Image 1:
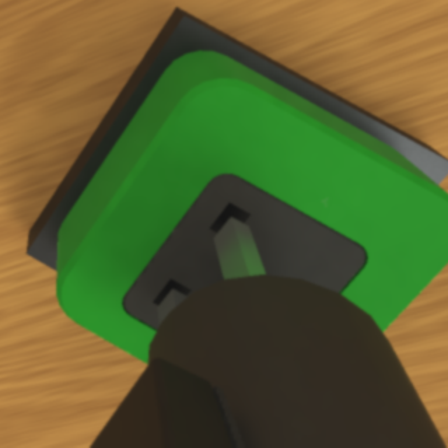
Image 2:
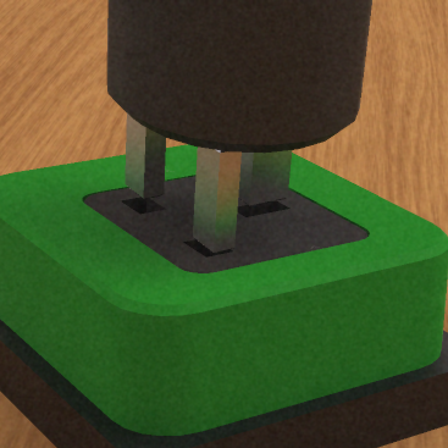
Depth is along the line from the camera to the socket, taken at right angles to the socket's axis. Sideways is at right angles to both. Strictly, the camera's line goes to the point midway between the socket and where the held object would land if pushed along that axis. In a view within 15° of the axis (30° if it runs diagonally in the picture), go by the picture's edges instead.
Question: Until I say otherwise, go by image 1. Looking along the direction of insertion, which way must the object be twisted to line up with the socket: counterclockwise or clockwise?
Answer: clockwise
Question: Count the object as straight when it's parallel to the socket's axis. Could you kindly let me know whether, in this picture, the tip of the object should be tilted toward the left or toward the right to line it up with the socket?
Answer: The tip should be tilted toward the left.
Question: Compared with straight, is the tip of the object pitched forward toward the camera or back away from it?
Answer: The tip is pitched forward toward the camera.
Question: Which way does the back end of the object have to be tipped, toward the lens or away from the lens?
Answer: Toward the lens
